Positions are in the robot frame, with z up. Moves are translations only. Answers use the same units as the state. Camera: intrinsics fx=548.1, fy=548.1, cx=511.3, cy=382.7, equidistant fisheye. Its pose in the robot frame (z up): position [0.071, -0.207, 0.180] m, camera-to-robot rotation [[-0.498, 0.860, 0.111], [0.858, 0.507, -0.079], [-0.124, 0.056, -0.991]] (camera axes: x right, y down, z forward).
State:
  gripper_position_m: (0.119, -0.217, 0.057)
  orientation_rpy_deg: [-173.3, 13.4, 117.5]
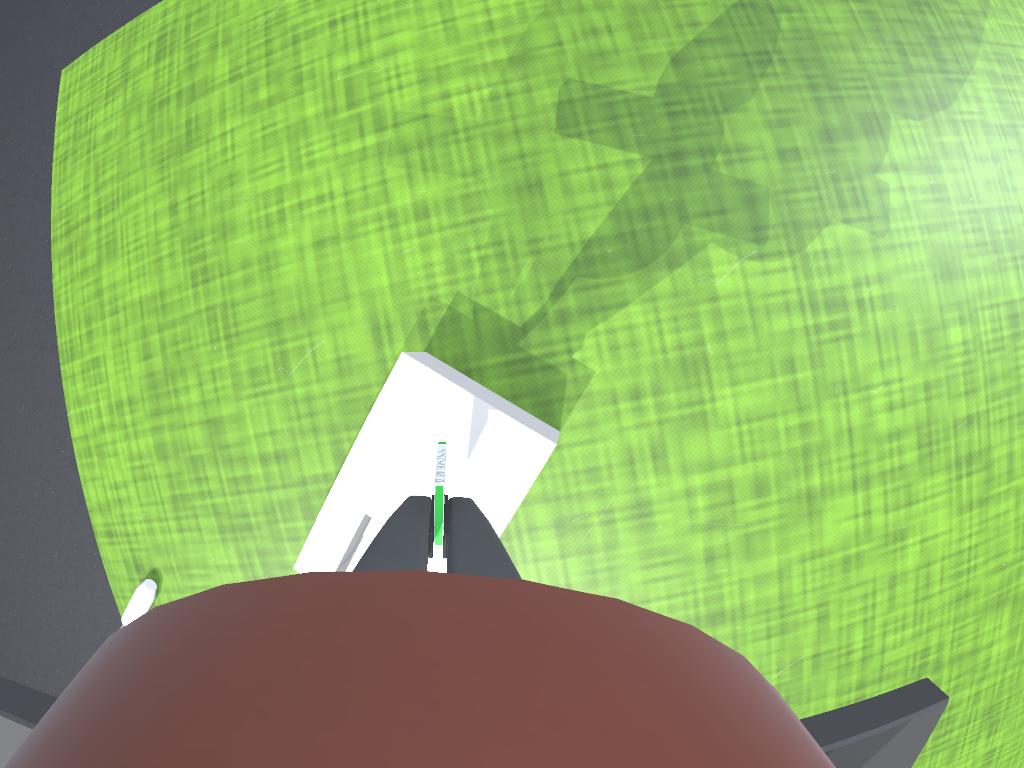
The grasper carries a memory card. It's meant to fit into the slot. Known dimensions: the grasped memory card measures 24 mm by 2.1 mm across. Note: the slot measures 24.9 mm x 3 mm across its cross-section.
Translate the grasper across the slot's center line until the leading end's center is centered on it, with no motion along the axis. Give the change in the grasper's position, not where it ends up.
(0.039, -0.016, 0.000)

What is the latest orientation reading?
[-173.3, 13.4, 117.5]
